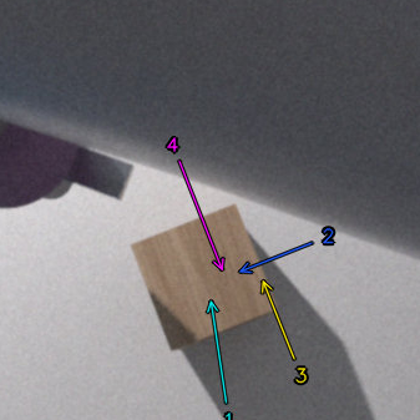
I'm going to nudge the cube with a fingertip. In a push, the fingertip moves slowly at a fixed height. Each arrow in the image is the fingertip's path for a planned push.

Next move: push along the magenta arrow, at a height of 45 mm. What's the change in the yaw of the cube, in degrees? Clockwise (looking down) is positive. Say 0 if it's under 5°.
33
